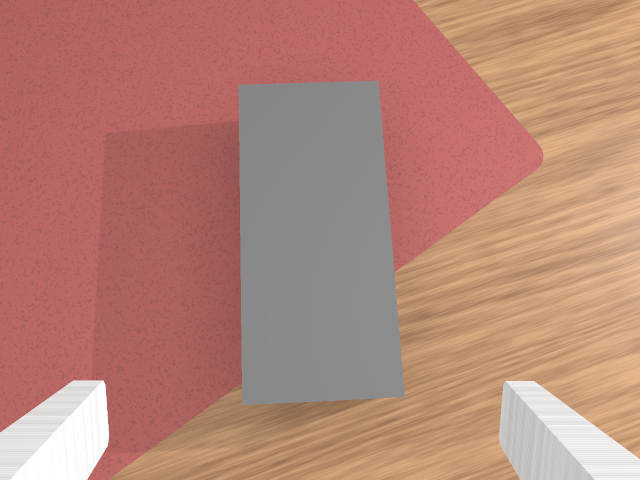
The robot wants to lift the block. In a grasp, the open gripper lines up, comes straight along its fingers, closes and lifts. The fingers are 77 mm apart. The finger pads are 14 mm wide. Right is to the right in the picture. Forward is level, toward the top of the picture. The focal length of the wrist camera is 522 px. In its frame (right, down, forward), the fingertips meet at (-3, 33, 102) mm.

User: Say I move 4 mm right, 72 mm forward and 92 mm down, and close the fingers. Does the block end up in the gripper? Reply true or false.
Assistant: false

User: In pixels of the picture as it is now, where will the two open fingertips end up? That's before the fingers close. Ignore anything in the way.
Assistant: (221, 202) and (413, 204)

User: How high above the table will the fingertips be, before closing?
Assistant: 42 mm

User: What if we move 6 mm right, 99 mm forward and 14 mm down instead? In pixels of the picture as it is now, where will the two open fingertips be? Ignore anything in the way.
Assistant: (184, 16) and (472, 21)

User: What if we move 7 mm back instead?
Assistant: (103, 449) and (504, 449)

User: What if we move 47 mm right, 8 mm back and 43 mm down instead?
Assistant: (337, 427) and (615, 427)

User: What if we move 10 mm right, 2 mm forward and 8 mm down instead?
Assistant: (168, 398) and (530, 398)
